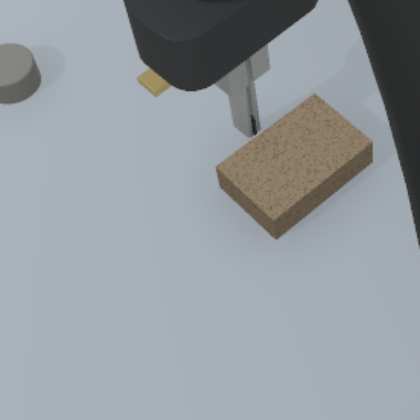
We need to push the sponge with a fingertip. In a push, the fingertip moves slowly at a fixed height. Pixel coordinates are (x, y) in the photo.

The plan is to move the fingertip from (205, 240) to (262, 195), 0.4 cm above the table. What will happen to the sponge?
It slides along with almost no turn.
